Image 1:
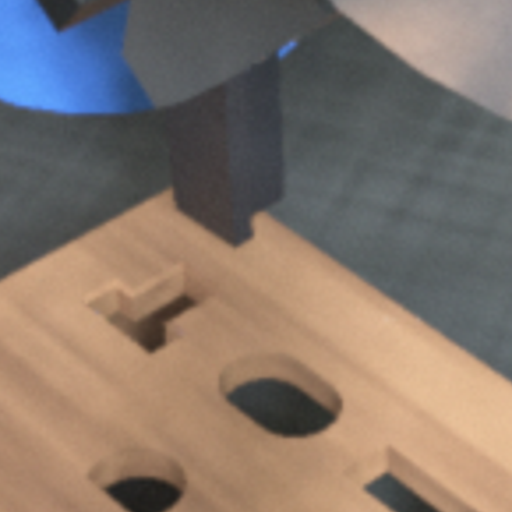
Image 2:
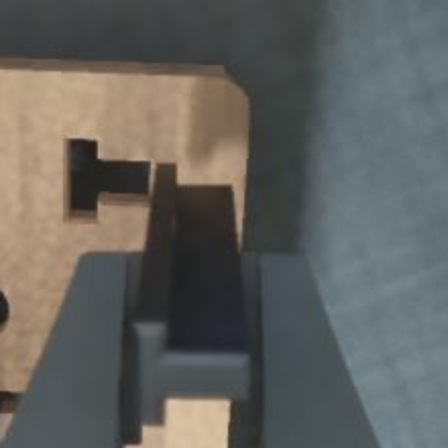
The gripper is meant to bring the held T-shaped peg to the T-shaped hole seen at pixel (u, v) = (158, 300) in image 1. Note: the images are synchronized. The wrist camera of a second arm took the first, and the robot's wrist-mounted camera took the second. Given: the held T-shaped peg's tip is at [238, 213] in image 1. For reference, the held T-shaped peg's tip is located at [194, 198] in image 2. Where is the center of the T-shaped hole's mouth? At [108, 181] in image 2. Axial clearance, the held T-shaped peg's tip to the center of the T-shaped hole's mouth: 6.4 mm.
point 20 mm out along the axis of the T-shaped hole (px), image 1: [145, 167]
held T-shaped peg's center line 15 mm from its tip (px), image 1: [232, 111]
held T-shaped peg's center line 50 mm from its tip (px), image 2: [191, 355]
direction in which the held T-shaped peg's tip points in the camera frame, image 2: [0.05, -0.41, 0.91]
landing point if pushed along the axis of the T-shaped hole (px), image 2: [194, 185]
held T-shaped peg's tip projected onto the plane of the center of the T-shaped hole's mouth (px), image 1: [241, 254]
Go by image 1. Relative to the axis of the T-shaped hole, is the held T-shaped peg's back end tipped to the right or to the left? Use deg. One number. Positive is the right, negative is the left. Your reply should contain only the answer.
0
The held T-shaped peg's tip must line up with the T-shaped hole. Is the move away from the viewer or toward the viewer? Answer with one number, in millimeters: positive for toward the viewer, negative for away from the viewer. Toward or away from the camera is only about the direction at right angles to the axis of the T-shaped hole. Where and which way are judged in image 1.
8
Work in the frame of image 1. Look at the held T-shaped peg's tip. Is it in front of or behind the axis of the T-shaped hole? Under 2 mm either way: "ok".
behind
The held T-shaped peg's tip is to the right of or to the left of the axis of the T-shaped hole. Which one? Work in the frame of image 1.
right
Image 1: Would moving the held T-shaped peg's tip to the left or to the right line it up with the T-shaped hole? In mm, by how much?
left, 10 mm
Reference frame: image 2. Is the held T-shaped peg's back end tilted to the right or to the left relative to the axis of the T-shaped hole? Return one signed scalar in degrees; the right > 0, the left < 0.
0
